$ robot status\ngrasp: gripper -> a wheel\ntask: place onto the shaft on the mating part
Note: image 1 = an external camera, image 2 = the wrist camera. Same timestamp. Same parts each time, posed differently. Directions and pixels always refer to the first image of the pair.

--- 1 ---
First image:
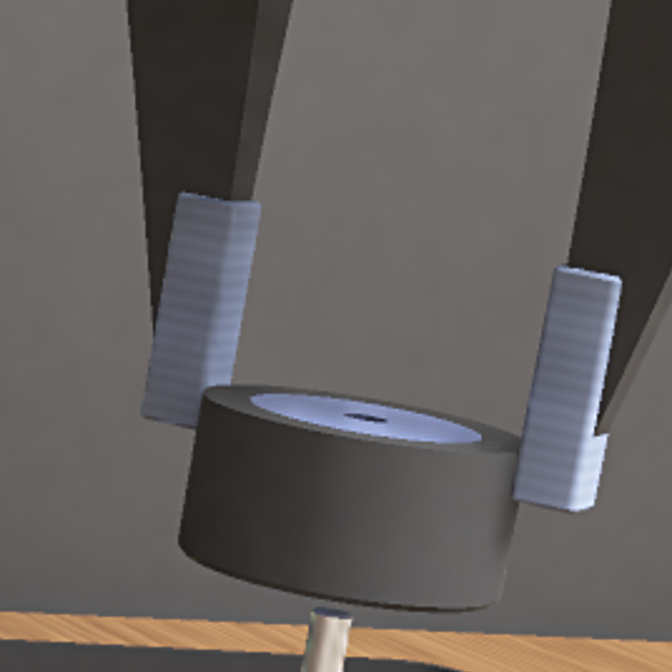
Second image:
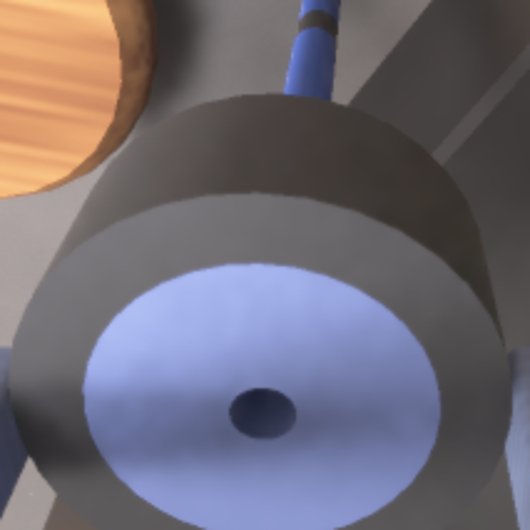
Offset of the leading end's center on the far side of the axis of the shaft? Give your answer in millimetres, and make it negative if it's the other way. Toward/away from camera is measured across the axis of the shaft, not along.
0

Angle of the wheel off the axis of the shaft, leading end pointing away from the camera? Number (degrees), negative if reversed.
0

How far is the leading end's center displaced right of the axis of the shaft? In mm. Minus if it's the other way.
0

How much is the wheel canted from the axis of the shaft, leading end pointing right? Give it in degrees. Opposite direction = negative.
0

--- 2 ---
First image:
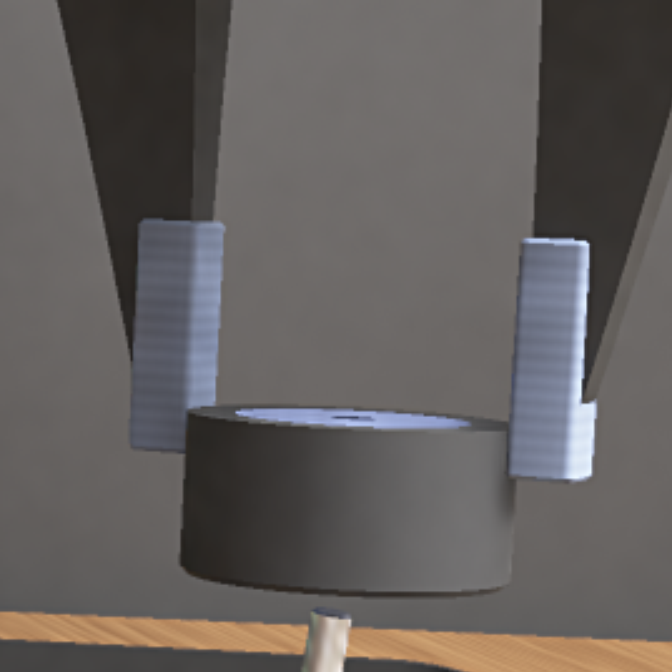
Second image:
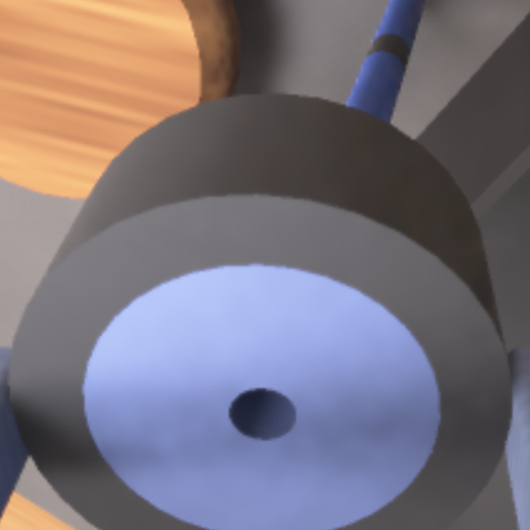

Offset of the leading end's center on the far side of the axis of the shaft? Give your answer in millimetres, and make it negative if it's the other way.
-3

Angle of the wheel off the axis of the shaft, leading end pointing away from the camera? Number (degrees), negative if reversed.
-3

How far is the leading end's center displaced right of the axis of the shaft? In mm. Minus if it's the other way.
1

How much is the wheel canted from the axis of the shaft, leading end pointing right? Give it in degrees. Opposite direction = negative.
7

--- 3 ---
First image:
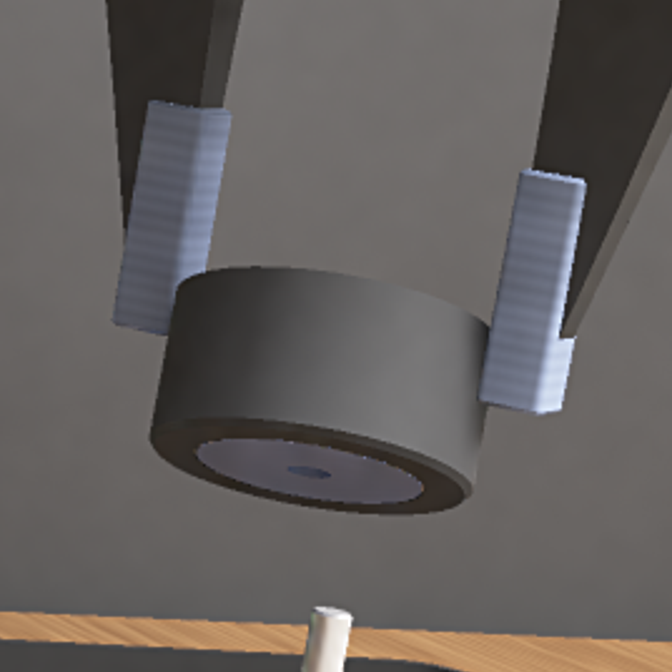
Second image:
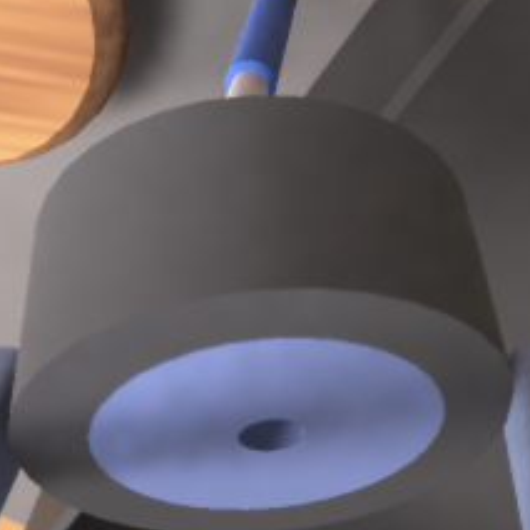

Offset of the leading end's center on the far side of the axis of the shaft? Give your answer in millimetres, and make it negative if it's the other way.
1

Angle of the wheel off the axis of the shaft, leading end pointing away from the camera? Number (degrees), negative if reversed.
-21

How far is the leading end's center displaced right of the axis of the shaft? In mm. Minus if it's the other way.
-6

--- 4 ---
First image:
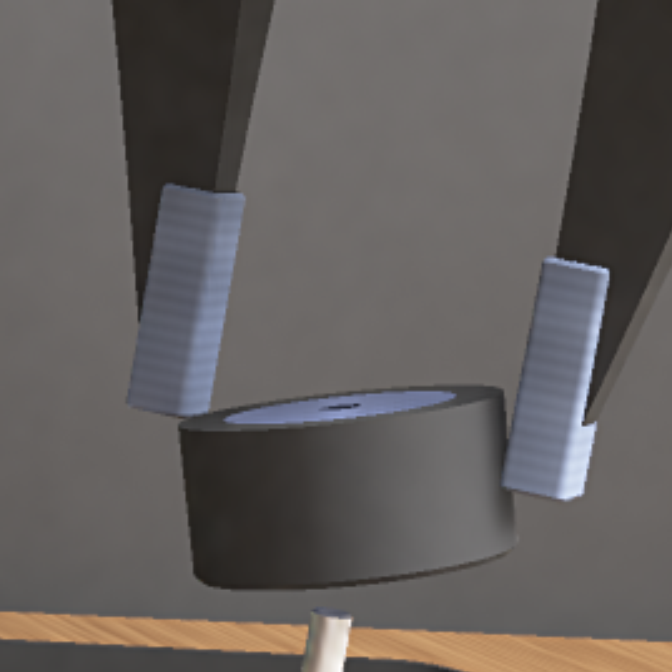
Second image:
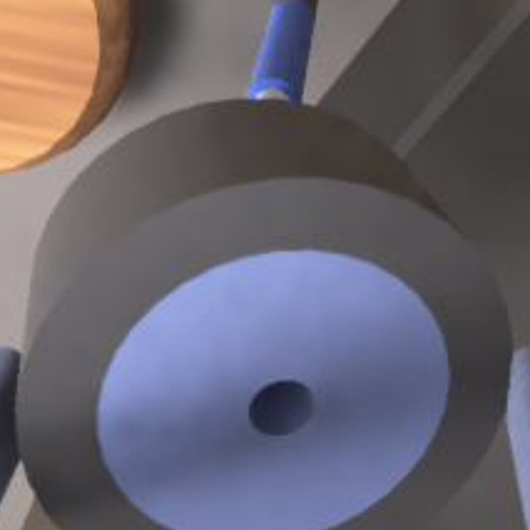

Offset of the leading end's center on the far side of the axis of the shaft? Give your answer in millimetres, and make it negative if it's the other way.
5

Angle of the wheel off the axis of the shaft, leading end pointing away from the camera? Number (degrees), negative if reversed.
-1

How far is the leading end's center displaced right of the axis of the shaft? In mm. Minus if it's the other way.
2

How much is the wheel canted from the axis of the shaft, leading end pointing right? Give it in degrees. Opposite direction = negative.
16

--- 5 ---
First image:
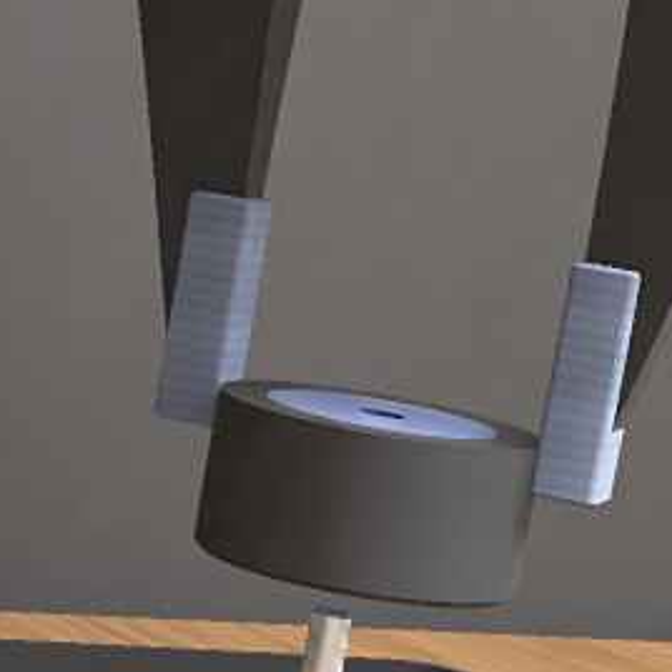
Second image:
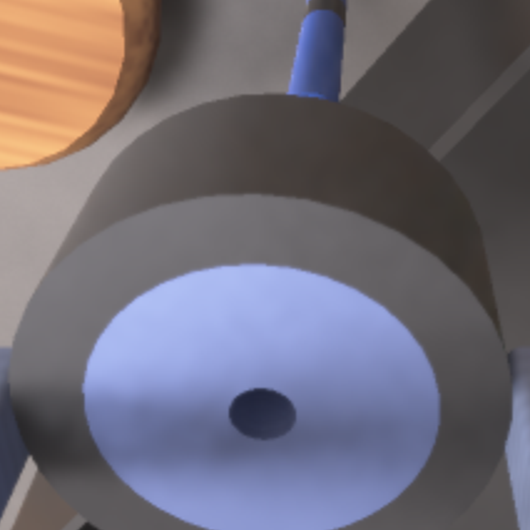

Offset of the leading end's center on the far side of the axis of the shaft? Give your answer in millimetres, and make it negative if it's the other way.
2

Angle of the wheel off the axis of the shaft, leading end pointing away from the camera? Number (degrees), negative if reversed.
0

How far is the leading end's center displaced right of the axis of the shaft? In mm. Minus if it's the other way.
1

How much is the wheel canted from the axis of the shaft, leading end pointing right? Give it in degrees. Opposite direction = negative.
0
